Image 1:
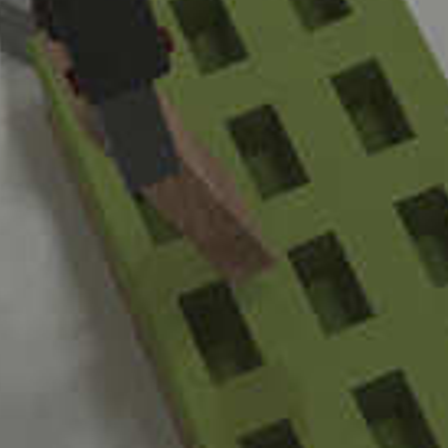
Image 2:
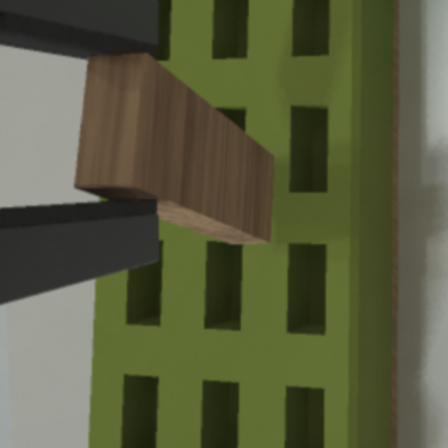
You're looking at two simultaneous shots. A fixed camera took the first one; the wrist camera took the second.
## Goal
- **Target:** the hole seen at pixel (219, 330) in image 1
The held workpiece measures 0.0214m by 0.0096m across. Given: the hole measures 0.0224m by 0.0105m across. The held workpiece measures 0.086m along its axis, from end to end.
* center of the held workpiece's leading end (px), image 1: [233, 230]
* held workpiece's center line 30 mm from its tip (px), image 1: [185, 179]
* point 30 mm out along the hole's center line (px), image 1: [188, 245]
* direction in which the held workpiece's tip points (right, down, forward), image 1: [0.29, 0.44, 0.85]
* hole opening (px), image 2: [308, 148]
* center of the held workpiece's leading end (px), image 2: [253, 199]
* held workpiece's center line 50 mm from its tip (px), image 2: [186, 161]
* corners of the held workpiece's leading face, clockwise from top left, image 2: [236, 157], [274, 156], [271, 243], [232, 244]
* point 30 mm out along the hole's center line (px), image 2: [255, 146]
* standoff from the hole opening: 10.9 mm
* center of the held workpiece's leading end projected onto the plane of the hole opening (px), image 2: [273, 198]
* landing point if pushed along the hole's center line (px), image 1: [243, 261]
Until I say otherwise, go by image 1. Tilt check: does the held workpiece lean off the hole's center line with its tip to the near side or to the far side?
far side
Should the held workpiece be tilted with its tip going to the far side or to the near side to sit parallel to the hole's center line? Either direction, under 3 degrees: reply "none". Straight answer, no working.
near side
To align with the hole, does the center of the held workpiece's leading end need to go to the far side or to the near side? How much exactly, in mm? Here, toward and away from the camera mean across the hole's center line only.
near side, 13.3 mm
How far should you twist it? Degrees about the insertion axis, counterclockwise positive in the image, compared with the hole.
-2
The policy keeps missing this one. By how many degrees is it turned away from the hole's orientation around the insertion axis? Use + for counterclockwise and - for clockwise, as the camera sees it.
2°
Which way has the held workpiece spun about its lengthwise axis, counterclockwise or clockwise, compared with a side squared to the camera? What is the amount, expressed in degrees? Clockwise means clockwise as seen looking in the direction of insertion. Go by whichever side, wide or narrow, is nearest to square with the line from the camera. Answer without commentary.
clockwise, 14 degrees
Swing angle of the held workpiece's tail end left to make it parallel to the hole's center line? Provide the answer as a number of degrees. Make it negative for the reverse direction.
-10
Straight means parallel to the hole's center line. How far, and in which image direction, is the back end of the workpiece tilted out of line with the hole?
10° to the left
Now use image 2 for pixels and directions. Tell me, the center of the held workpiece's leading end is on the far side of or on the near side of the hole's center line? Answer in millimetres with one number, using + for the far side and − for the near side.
10.1
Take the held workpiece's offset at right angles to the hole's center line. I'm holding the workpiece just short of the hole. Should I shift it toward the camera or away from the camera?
I should shift it toward the camera.
